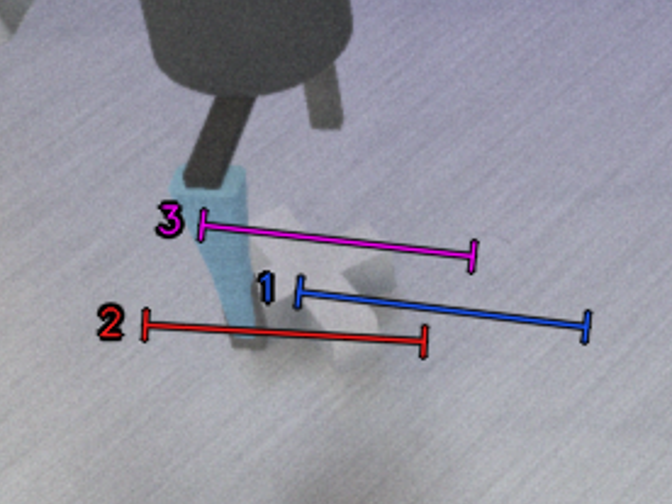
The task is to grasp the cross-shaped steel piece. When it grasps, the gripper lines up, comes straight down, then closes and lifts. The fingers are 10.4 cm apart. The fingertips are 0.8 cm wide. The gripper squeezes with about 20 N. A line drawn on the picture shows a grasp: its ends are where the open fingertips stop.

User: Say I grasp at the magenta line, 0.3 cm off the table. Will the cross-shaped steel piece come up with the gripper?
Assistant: No
